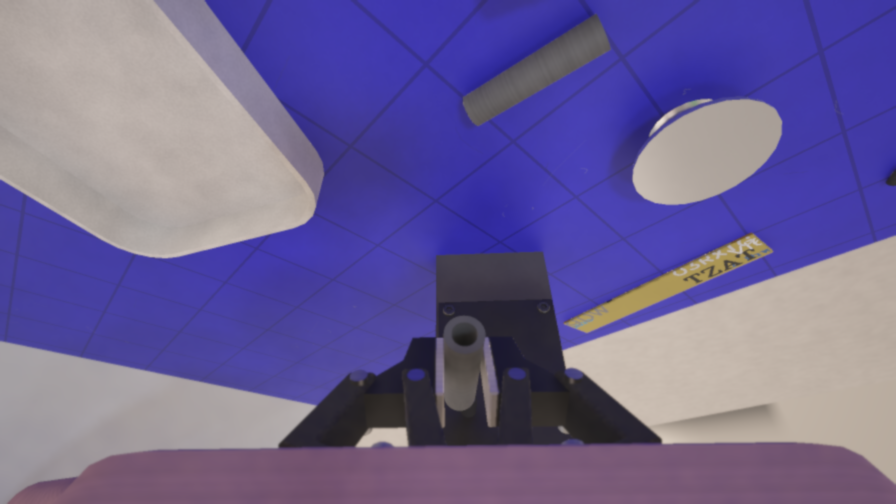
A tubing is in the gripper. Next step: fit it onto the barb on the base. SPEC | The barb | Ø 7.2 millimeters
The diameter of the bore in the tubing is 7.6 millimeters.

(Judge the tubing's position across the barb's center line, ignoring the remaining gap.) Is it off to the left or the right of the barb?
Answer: left

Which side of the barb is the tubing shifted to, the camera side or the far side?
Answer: The camera side, 1.8 mm.

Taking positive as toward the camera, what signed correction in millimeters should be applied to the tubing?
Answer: -1.8 mm

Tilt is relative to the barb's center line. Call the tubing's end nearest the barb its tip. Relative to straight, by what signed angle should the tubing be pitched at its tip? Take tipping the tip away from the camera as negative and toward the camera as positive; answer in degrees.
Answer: -2°

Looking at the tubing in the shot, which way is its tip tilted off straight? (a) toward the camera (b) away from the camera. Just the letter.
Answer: a

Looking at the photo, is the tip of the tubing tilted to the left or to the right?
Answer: To the left.

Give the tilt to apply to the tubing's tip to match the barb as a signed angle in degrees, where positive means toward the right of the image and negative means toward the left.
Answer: +3°
